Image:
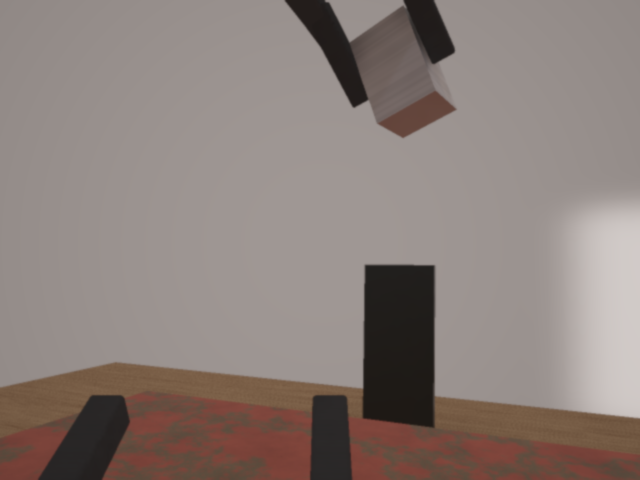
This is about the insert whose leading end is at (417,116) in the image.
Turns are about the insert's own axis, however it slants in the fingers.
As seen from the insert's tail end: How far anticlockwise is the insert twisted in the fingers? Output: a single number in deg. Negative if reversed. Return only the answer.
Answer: -5.0
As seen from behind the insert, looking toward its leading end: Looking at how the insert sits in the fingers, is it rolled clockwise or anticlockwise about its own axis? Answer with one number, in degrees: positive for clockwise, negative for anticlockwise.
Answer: 5.0
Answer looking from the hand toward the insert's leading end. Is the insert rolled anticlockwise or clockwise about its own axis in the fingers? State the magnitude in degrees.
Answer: 5.0° clockwise
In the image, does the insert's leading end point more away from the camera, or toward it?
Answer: toward
